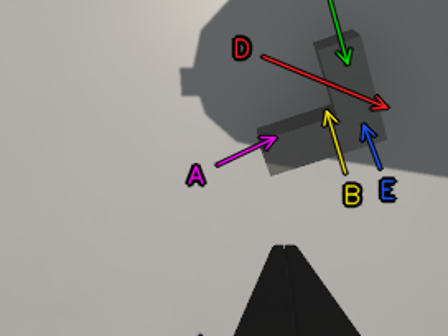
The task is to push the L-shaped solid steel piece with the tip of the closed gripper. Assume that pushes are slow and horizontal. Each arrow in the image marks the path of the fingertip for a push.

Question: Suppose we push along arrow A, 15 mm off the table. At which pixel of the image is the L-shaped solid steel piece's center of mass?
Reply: [328, 112]

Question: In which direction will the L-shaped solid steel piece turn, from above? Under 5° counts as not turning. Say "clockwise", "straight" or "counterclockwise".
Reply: straight
